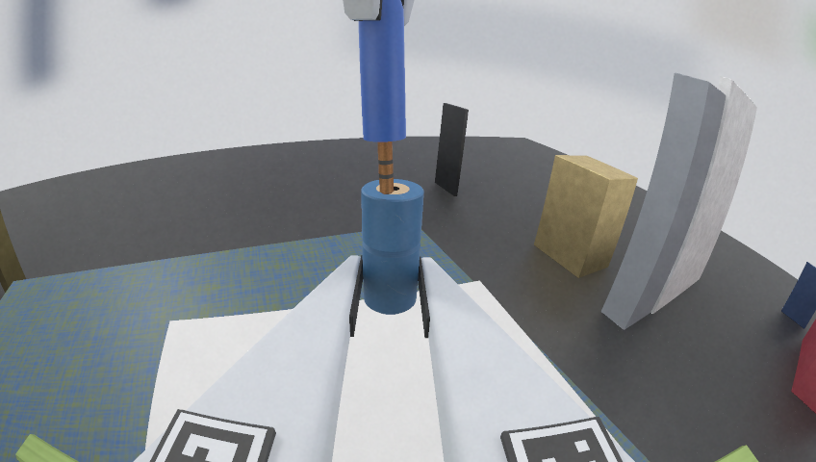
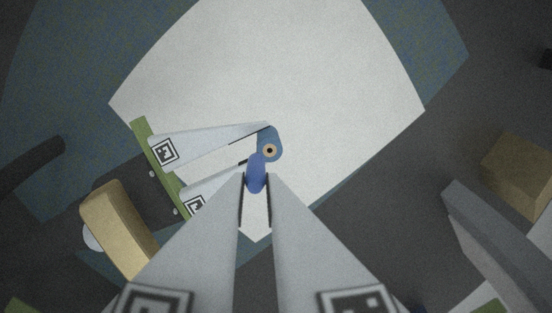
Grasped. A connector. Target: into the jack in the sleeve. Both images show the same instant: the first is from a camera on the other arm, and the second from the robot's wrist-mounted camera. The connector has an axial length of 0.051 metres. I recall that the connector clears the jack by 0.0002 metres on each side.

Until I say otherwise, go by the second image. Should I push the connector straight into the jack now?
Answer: No. Tilt the connector's rear end 4° farther from the camera, pivoting on its tip. Move the connector 8 mm right and 1 mm closer to the camera. Then guide it straight in.
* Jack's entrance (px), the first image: (392, 188)
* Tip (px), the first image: (386, 192)
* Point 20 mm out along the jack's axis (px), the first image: (395, 115)
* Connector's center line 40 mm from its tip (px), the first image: (381, 27)
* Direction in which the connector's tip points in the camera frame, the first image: [0.02, 0.89, 0.45]
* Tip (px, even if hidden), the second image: (256, 154)
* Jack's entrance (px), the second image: (269, 150)
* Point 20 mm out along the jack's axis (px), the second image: (271, 161)
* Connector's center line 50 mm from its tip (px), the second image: (254, 186)
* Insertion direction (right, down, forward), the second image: [-0.07, -0.35, 0.93]
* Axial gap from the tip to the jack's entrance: 2 mm
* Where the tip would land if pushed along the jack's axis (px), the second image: (256, 153)
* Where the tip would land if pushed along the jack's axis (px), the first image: (386, 200)
